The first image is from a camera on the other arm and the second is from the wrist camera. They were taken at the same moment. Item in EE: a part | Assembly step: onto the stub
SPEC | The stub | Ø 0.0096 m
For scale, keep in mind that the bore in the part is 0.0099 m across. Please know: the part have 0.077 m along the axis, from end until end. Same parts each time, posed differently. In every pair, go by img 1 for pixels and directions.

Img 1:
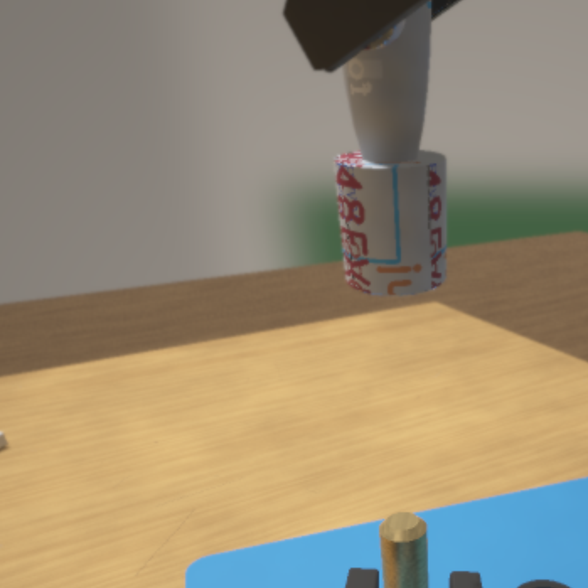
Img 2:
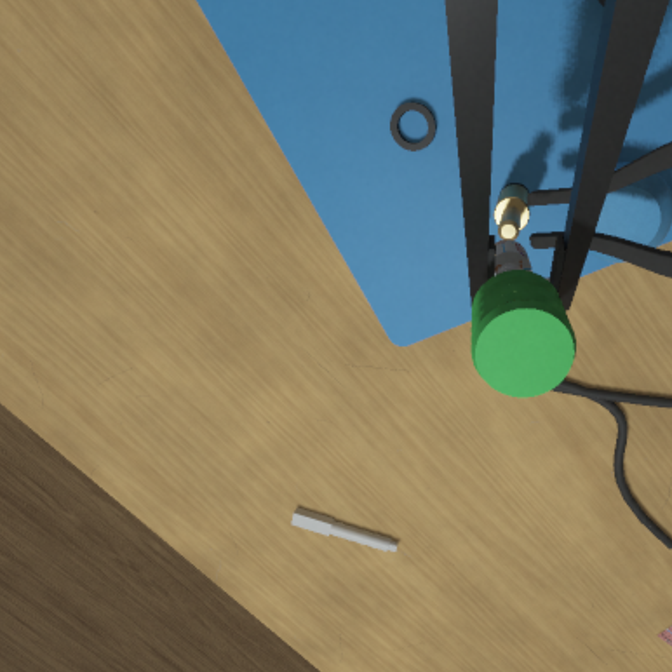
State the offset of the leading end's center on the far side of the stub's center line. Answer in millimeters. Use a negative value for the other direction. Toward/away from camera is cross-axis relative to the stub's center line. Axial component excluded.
-1.7
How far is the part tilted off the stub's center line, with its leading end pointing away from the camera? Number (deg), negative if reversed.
6.0
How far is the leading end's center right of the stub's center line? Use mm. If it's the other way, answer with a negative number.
1.0

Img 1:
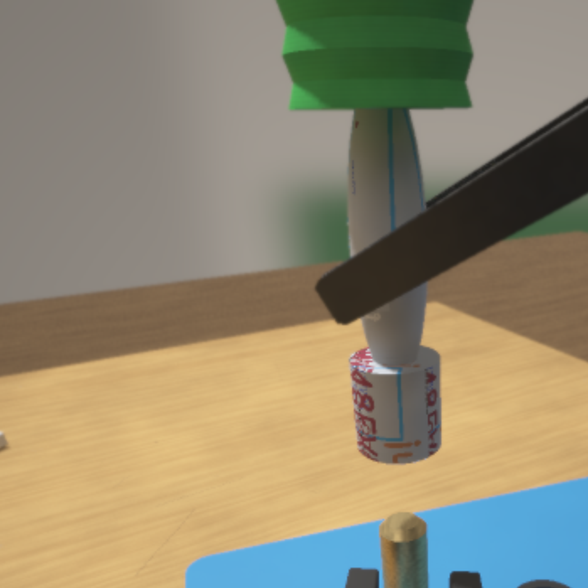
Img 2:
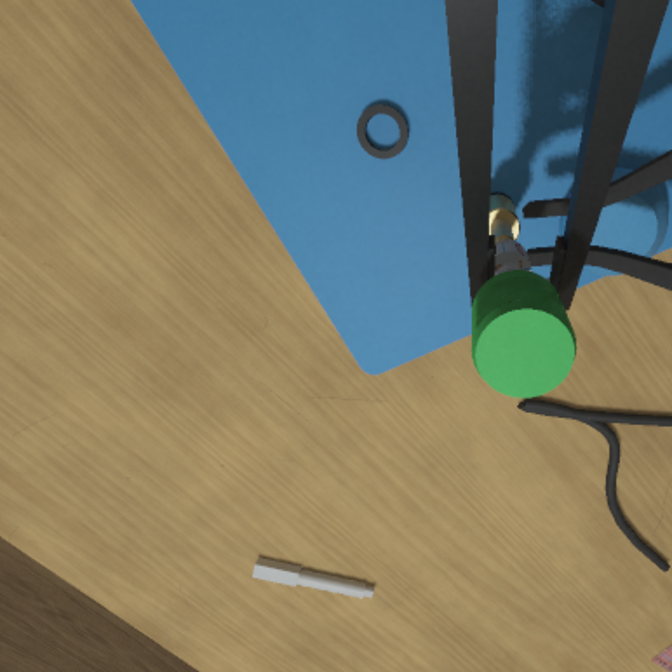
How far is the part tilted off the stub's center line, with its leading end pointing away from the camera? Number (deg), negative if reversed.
0.1
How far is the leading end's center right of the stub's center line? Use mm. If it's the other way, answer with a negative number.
0.2

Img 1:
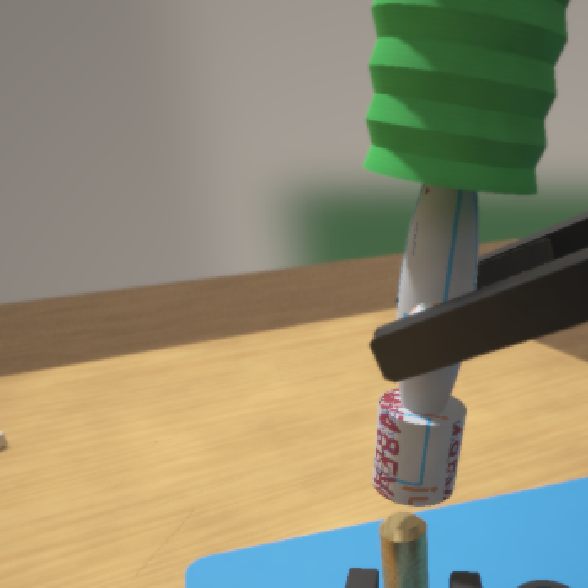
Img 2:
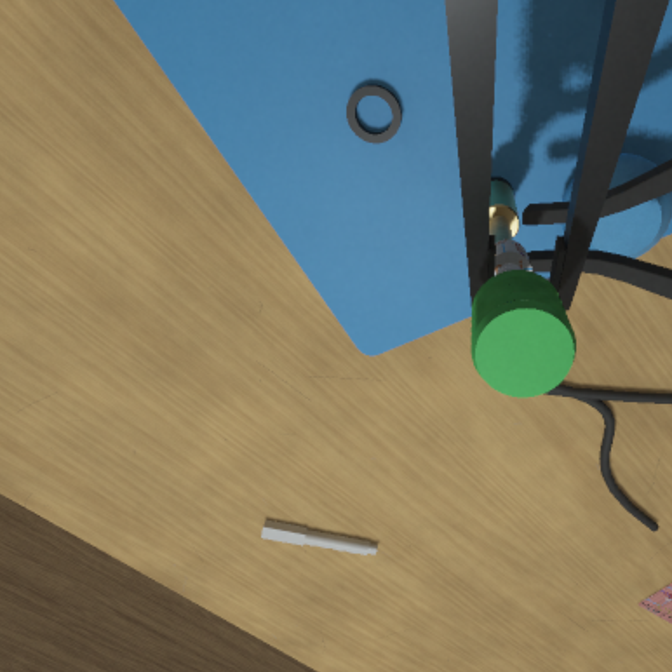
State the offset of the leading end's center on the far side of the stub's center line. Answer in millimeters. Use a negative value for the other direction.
-1.3
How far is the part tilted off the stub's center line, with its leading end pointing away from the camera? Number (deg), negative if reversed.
1.1
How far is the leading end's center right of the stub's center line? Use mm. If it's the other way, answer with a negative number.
2.3
